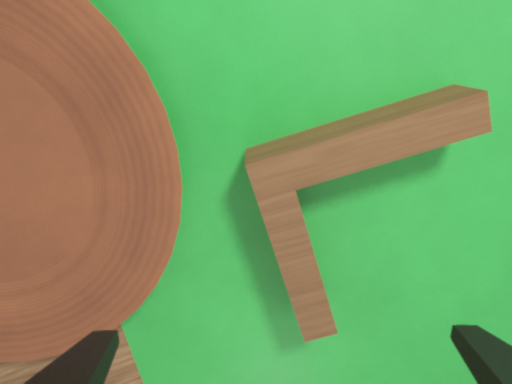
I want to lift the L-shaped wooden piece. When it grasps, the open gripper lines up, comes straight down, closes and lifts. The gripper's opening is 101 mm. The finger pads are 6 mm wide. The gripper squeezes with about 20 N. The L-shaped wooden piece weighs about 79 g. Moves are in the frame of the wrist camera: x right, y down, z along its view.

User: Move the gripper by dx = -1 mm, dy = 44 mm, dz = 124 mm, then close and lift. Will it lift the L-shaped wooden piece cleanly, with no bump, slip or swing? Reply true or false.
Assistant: false

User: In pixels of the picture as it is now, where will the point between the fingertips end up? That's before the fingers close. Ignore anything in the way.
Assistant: [268, 333]

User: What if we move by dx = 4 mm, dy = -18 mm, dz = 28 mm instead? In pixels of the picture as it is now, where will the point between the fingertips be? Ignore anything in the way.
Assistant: [290, 260]

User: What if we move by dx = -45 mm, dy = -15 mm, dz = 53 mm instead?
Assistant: [173, 256]

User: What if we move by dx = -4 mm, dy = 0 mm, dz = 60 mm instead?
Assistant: [267, 286]

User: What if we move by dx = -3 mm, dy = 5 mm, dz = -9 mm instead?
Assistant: [275, 359]

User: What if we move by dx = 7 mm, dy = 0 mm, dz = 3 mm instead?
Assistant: [306, 329]

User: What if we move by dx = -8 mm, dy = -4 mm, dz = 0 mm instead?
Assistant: [258, 320]

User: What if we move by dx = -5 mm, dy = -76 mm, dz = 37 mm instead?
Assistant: [267, 108]
